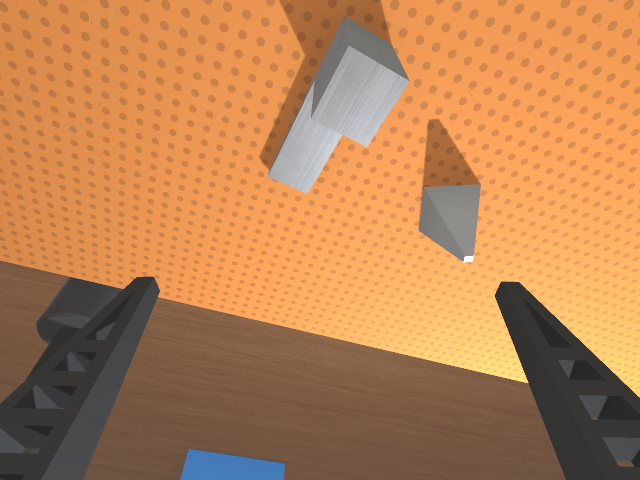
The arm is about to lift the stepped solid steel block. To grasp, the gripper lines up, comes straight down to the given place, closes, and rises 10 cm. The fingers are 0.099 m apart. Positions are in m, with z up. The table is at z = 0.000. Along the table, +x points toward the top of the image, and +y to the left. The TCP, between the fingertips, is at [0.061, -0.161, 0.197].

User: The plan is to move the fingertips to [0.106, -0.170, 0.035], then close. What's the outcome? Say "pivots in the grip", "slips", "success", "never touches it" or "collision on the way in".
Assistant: never touches it

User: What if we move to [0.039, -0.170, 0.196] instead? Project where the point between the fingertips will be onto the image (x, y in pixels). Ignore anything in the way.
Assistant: [353, 327]

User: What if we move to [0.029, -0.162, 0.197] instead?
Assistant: [328, 350]

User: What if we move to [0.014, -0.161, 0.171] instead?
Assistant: [324, 316]

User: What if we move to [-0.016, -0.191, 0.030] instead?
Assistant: [365, 192]
